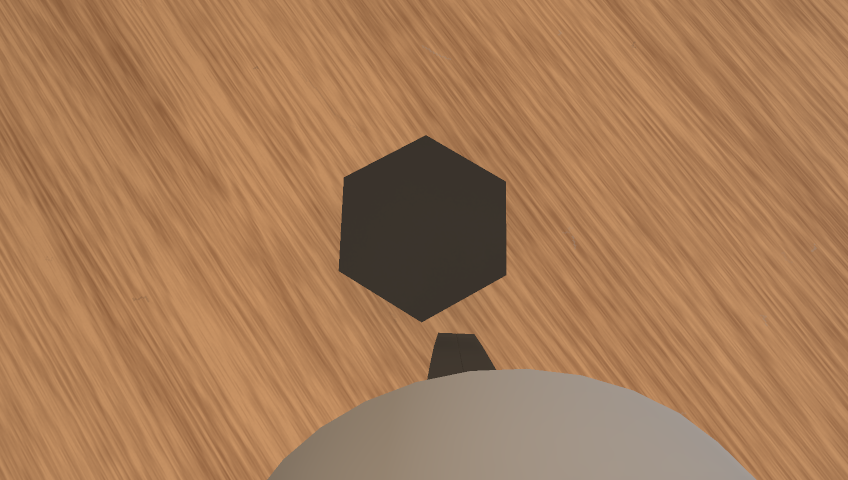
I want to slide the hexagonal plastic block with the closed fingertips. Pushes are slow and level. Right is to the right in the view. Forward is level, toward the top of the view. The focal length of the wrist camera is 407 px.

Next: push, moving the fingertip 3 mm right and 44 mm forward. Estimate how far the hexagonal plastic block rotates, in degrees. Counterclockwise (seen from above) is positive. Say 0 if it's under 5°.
27

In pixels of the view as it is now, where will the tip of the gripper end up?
(462, 215)
